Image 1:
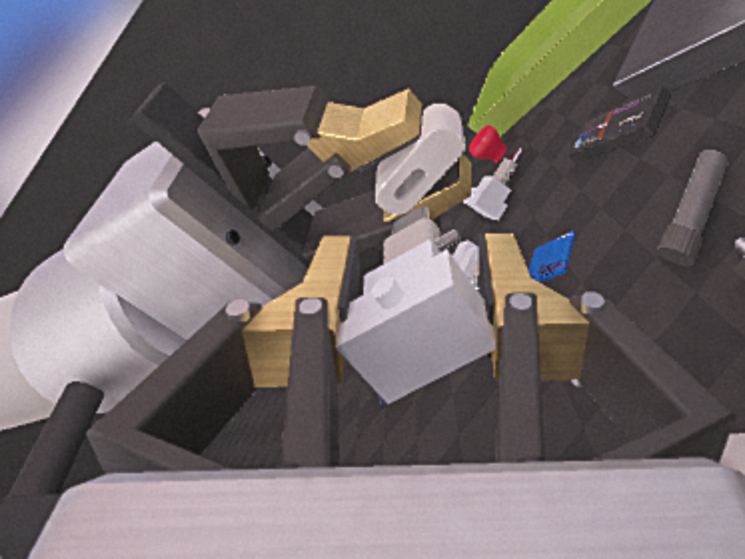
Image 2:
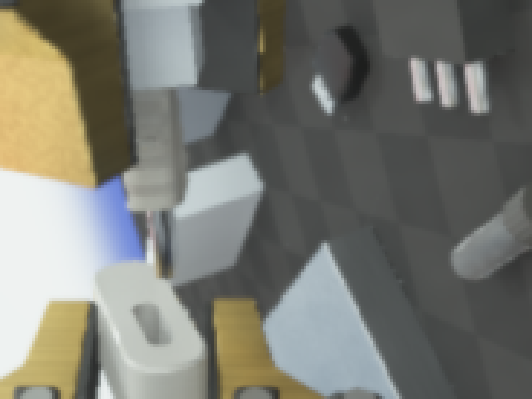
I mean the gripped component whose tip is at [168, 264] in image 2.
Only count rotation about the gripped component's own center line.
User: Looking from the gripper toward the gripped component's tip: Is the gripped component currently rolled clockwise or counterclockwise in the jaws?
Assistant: counterclockwise
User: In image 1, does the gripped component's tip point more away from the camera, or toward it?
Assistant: away
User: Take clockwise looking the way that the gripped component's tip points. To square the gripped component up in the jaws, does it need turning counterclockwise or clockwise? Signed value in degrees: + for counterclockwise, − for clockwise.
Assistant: -30
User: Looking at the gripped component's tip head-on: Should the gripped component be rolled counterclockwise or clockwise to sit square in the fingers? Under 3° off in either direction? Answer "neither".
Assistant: counterclockwise
